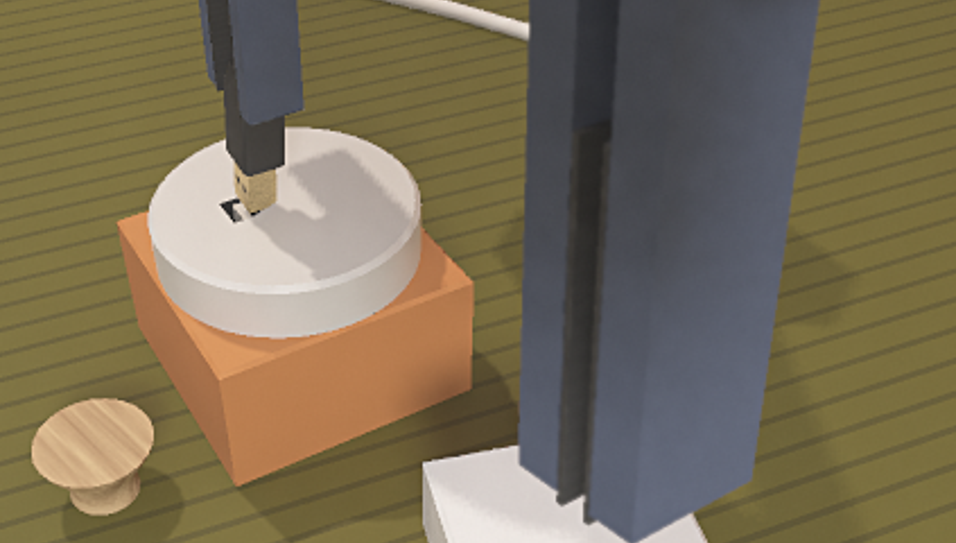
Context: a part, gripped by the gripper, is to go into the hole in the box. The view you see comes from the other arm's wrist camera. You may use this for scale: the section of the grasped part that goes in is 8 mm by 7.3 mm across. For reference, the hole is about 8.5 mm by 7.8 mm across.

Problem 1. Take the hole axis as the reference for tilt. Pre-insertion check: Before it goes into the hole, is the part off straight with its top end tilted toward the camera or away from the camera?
Its top end is tilted 5° toward the camera.
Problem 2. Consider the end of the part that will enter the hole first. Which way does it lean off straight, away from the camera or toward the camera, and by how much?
Away from the camera, 5°
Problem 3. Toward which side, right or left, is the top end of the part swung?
right
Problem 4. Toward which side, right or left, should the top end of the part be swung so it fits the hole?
left
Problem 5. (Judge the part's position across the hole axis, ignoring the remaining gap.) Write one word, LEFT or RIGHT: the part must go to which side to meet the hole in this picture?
LEFT
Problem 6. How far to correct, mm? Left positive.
3.5 mm
